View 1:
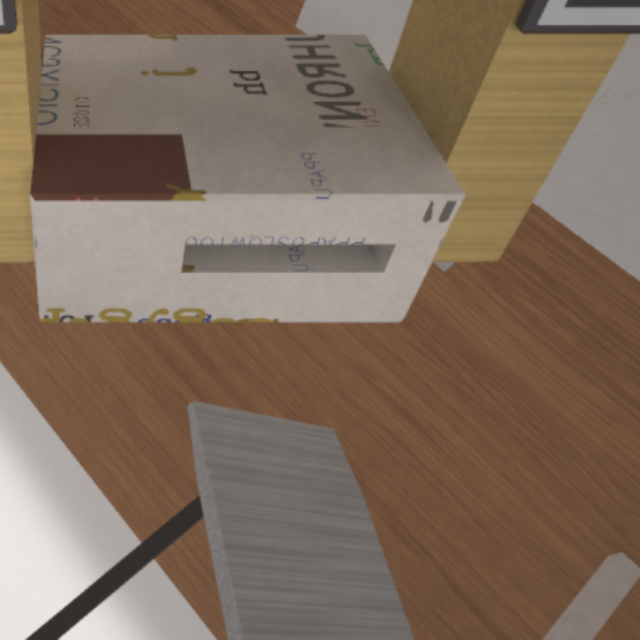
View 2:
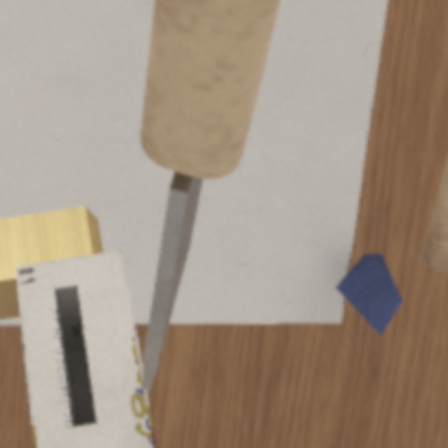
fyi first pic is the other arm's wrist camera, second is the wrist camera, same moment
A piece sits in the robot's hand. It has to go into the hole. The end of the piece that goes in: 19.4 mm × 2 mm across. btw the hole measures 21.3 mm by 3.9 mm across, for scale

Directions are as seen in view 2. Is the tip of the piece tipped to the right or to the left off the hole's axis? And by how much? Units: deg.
left, 4 deg
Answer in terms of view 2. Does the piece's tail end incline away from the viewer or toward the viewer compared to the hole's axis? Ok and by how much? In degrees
away, 5 deg
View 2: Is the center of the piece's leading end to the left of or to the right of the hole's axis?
right
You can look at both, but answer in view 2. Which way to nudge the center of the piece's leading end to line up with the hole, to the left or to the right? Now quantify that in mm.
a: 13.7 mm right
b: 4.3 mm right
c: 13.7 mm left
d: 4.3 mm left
c
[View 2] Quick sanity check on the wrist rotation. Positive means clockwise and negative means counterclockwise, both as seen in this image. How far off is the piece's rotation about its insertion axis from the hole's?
26°
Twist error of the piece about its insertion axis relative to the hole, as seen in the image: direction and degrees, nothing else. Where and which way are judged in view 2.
clockwise 26°
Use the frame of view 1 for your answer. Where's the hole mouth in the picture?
(286, 258)
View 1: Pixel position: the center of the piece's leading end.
(263, 417)
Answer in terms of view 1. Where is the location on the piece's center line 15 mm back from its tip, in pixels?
(303, 559)
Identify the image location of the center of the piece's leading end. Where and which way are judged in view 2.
(162, 328)
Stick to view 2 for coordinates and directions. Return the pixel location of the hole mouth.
(74, 353)
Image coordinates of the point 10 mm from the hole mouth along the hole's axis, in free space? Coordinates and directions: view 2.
(71, 332)
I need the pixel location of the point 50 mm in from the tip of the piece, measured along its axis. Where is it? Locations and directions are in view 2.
(195, 143)
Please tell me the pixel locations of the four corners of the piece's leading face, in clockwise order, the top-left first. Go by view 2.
(175, 271), (181, 273), (149, 391), (142, 388)
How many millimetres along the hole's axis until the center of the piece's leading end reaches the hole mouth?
10.3 mm
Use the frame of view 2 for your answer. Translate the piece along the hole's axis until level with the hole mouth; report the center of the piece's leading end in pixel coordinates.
(161, 350)
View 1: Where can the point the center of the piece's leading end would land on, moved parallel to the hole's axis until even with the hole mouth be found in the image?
(248, 344)
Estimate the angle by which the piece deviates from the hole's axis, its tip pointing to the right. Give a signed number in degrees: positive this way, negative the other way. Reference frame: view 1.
-3
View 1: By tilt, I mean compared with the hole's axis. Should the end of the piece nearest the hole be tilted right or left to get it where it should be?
right
